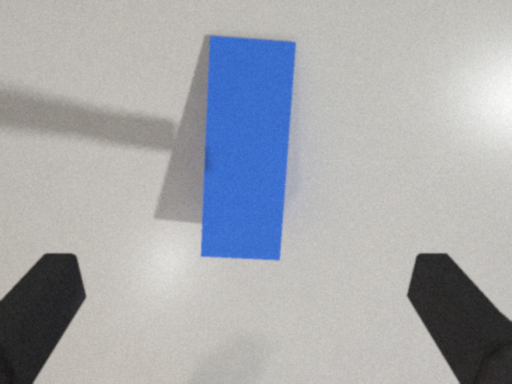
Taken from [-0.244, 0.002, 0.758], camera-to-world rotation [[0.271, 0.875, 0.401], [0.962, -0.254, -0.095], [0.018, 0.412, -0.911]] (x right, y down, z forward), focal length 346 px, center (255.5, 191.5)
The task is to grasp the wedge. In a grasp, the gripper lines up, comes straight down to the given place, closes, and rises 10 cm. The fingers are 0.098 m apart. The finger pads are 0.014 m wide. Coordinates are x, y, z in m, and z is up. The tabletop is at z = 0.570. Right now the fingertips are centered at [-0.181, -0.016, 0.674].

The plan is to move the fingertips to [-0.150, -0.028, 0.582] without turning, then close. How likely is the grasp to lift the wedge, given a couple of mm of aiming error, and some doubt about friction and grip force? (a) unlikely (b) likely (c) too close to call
b

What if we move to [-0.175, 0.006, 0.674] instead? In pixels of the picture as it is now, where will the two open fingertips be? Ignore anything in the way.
[162, 275] and [487, 274]

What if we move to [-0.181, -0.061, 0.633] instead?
[25, 239] and [261, 239]

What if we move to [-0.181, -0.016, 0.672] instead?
[85, 271] and [407, 271]

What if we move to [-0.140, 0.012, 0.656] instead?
[222, 313] and [474, 312]
